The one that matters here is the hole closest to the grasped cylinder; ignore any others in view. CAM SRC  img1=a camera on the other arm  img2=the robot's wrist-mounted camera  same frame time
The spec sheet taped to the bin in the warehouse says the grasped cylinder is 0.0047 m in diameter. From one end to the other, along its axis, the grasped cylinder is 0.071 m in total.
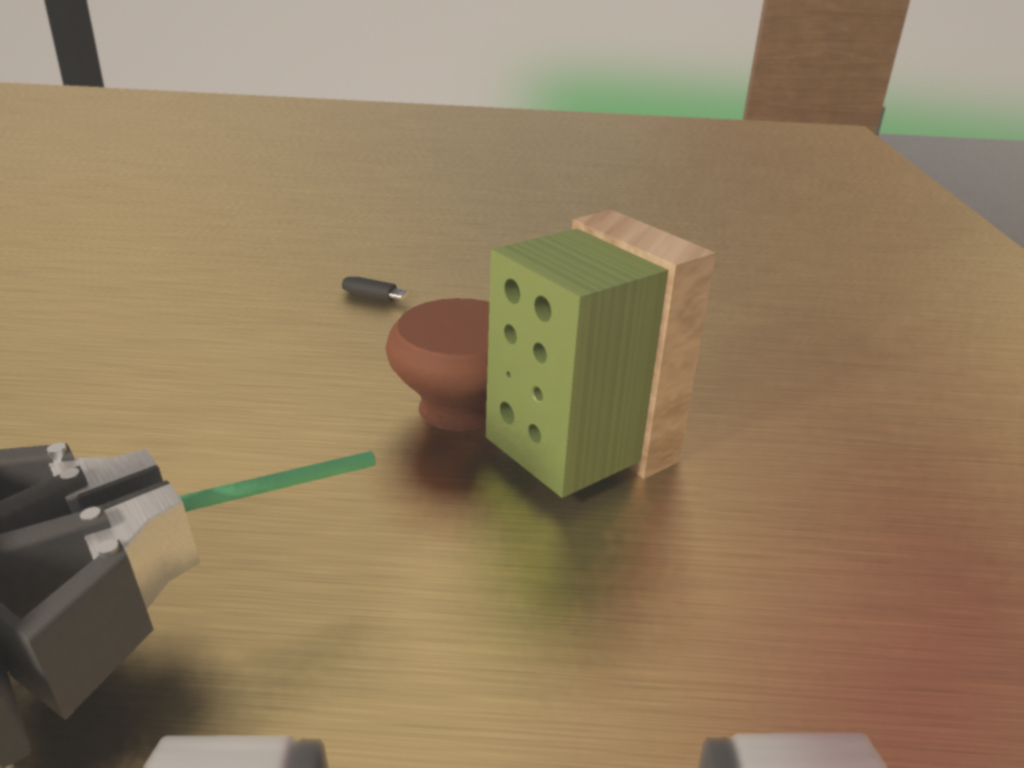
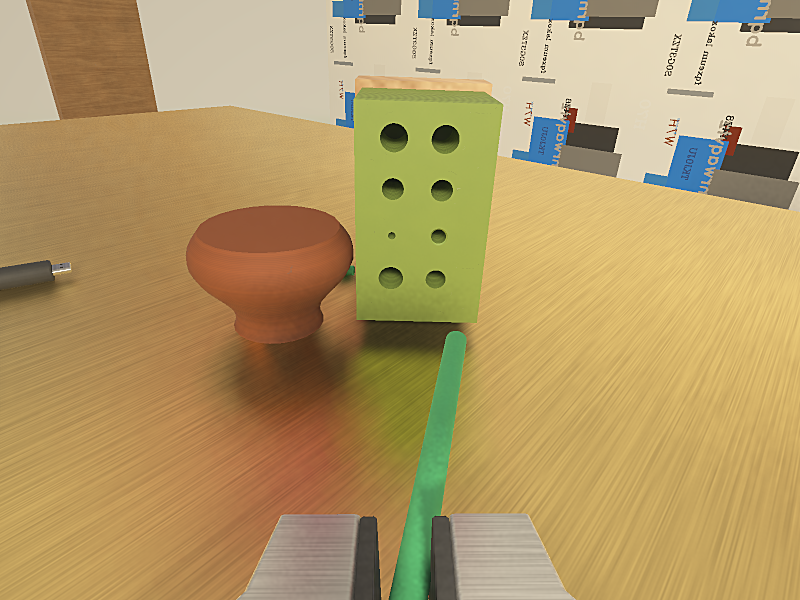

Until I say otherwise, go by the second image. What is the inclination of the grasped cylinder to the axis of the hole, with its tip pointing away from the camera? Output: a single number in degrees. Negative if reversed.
3
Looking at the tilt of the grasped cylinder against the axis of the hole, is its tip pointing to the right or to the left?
right
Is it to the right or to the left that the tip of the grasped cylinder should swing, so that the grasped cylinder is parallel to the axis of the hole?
left
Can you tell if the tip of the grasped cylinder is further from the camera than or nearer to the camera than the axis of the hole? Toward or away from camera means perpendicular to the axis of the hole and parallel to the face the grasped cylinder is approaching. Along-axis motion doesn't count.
further
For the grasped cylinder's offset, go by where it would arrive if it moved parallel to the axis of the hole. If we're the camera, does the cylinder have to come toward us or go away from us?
toward us
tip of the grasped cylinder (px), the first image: [373, 458]
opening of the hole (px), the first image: [537, 394]
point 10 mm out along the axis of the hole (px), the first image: [513, 403]
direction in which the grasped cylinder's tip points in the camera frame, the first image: [0.90, -0.20, 0.40]
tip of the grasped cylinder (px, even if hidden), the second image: [456, 338]
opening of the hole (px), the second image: [438, 237]
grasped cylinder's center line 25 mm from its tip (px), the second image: [443, 409]
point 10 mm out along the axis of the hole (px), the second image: [440, 248]
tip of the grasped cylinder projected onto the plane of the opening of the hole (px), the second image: [438, 239]
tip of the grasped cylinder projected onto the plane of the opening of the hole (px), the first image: [536, 396]
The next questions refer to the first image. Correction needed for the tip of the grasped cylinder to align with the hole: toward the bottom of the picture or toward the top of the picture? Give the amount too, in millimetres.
0.8 mm up
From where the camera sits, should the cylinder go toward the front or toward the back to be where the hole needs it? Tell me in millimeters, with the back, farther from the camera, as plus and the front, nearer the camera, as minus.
-0.7 mm
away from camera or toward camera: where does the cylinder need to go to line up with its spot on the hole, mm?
toward camera, 0.7 mm
